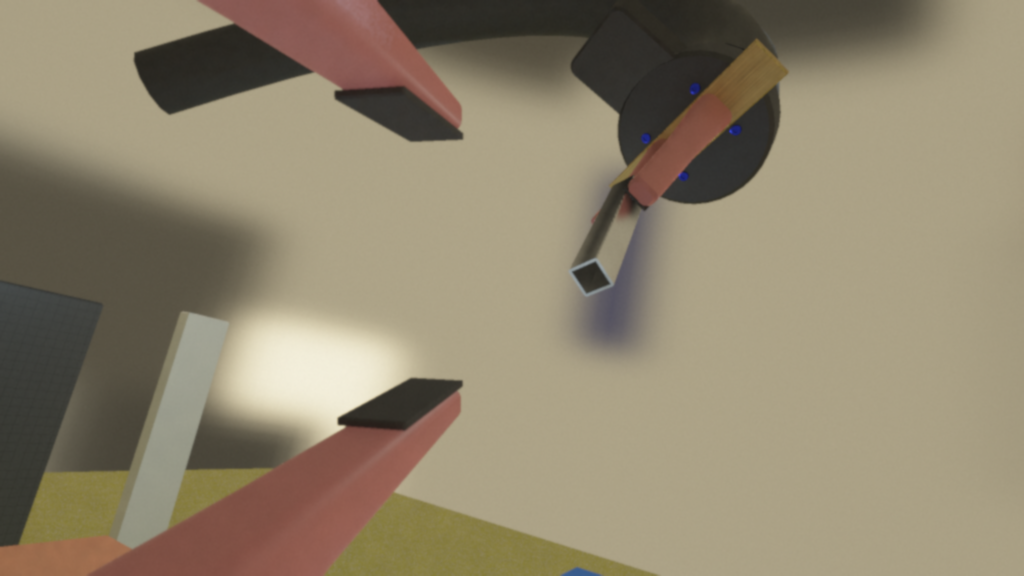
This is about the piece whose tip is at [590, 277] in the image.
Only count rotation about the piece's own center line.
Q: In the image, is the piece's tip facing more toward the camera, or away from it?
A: Toward
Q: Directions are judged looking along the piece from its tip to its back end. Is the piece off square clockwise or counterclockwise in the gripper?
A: Clockwise
